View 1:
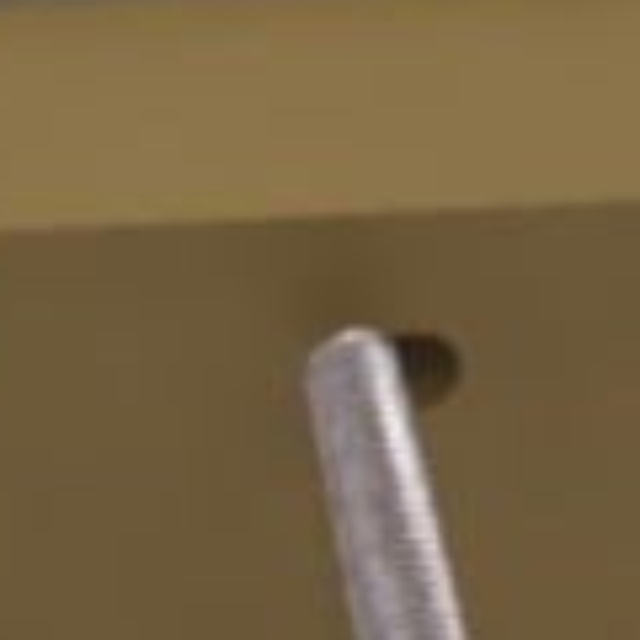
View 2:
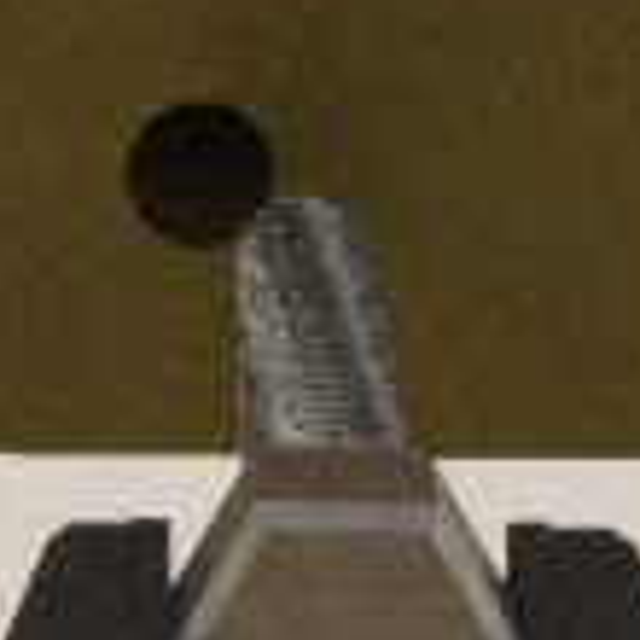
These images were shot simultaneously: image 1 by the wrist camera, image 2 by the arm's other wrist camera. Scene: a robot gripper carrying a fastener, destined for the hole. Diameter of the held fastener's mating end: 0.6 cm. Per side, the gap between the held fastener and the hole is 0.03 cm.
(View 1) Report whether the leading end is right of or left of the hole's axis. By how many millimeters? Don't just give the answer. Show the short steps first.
Leading end at (351, 366), hole at (410, 373)
Gap along the axis ≈ 2.9 mm
Pushed straight in, it lands at (346, 340)
Its miss has a component of 56.3 px left
Scale that way ≈ 15.56 px/mm
Offset = 56.3 / 15.56 = 3.6 mm
Answer: left, 3.6 mm
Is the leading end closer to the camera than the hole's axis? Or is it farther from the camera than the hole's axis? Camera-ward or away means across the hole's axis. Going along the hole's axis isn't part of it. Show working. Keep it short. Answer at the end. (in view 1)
View 1: leading end at (351, 366), hole at (410, 373)
View 2: leading end at (302, 260), hole at (200, 174)
Let g be the gap along the axis, d the offset away from view 1's camera, and s the offset to the right in view 1
s ≈ -3.6 mm
In view 1 it looks -1.4 mm out along the axis: 0.61 g + 0.8 d + 0.01 s = -1.4
In view 2 it looks 3.8 mm out along the axis: 0.26 g - 0.95 d + 0.19 s = 3.8
Solving: g = 2.9 mm, d = -3.9 mm
Answer: closer
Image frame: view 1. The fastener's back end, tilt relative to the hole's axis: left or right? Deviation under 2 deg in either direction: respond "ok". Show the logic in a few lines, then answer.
Leading end at (351, 366)
20 mm back along its center line: (395, 567)
If it were straight, that would be at (391, 566)
The difference has a component of 3.9 px right
At about 17.32 px/mm, that's 3.9 / 17.32 = 0.2 mm
Its back end leans asin(0.2 / 20) = 1° that way, so its leading end points left
Answer: ok
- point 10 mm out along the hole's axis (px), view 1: (432, 467)
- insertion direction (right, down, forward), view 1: [0.02, -0.71, 0.71]
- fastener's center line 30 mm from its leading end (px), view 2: (331, 521)
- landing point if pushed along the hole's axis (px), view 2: (300, 241)
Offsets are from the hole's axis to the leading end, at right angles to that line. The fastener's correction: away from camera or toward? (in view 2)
Toward the camera.
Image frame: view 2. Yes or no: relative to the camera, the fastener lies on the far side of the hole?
Yes
